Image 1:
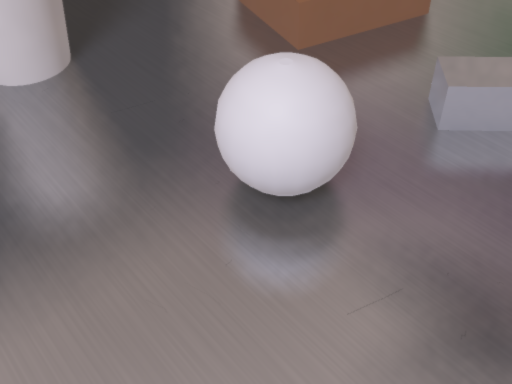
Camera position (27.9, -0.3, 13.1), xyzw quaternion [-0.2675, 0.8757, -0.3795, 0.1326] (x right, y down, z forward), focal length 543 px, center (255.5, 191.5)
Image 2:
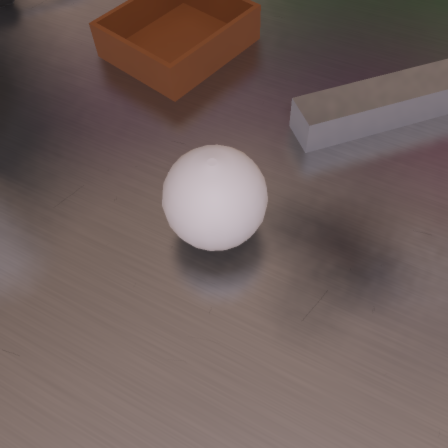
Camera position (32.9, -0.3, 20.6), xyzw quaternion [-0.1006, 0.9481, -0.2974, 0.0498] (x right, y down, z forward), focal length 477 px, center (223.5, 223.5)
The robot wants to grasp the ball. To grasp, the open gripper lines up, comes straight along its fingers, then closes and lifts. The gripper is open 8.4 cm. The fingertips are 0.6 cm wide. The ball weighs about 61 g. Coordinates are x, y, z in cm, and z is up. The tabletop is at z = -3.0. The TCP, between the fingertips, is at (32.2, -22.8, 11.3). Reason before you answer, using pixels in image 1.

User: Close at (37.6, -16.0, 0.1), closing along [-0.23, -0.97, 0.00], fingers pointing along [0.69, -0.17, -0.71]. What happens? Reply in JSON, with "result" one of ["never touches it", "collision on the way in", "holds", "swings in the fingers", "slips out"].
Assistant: Open fingertips: (207, 166) and (355, 82)
Their height above the table: 3.1 cm
Way in: clear.
The fingers overlap it by 2.7 cm from their tips.
Width at the pads: 5.7 cm
Once gripped, the pads press on it about 15° from head-on.
Weight: about 61 g
Center of mass: (285, 125)
The pads can hold that.
Answer: {"result": "holds"}
